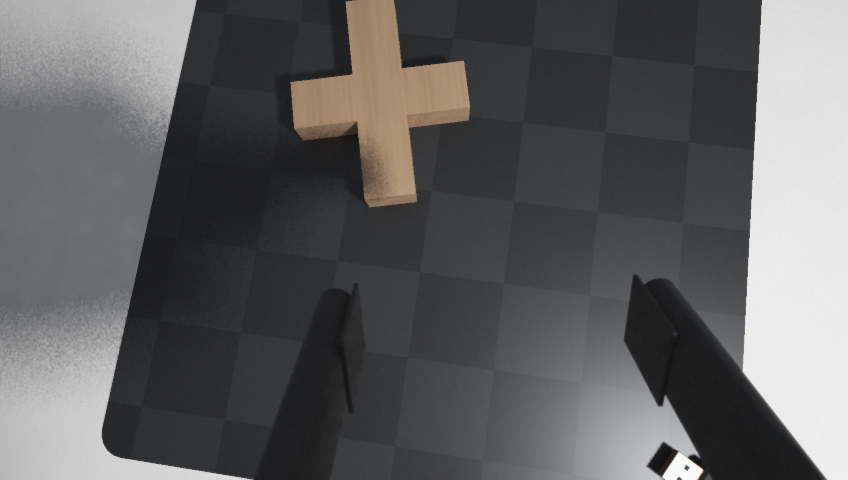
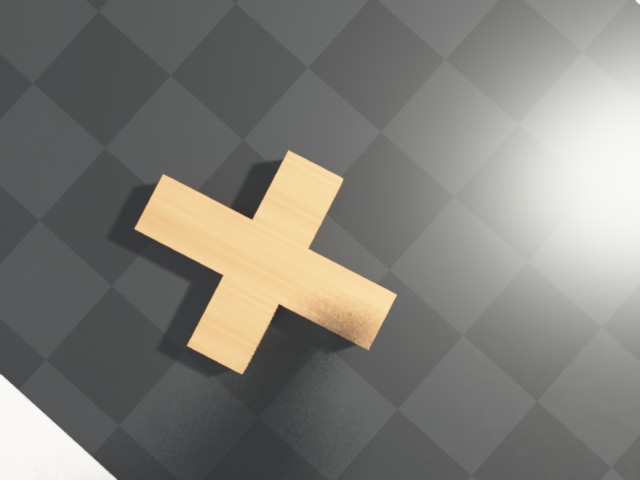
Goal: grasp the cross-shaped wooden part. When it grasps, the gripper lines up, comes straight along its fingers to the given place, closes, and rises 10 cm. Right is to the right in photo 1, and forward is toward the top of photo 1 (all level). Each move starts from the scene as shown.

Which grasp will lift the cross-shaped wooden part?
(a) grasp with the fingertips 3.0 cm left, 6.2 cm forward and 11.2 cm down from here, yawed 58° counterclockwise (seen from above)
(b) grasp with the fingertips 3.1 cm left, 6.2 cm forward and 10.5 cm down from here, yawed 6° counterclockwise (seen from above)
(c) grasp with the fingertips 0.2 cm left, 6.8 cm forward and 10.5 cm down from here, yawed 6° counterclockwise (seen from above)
(b)

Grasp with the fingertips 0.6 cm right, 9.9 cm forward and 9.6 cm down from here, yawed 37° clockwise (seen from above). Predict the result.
A finger catches its edge, and pushes it aside.

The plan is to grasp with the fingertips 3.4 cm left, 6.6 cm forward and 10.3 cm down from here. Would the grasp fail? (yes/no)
no

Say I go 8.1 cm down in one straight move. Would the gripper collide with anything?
No

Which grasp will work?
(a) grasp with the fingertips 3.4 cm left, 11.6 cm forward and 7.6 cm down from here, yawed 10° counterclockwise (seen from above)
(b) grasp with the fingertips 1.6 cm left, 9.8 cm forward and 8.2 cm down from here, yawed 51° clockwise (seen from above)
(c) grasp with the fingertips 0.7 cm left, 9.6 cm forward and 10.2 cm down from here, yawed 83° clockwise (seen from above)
(c)

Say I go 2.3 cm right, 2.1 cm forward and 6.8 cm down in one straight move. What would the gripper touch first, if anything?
Nothing

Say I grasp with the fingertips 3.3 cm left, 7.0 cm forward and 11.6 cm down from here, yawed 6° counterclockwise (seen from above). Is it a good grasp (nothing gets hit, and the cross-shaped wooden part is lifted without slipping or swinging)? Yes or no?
No
